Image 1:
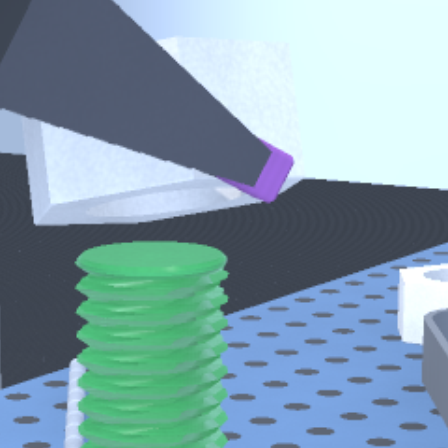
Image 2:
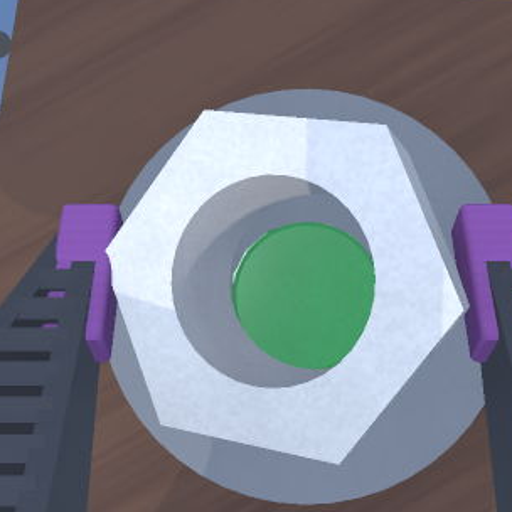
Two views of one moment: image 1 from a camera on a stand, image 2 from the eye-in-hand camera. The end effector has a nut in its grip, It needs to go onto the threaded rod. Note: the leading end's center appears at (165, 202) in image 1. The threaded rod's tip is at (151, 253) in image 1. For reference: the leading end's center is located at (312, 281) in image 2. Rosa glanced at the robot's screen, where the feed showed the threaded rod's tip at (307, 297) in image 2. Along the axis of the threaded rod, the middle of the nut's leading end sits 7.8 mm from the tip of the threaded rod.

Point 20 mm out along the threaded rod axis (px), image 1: (151, 123)
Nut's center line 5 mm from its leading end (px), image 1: (161, 170)
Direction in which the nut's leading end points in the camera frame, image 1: [0.12, 0.99, -0.02]
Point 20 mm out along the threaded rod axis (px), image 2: (316, 297)
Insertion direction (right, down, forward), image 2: [0.00, 0.05, 1.00]
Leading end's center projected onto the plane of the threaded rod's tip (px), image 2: (309, 282)
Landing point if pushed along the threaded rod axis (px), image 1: (165, 253)

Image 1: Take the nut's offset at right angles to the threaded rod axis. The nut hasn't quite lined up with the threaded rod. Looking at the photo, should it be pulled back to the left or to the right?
It should be pulled back to the left.

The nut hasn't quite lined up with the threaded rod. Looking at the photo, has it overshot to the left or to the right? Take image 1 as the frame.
It has overshot to the right.

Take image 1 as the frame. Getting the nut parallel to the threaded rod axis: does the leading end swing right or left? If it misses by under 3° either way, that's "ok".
Left

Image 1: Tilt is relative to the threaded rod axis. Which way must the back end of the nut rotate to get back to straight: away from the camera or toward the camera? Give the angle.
Toward the camera, 16°

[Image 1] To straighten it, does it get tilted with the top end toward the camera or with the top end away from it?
Top toward

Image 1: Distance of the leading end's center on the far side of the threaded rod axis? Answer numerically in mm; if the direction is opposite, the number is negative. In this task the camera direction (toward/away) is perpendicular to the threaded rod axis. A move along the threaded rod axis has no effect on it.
0.6
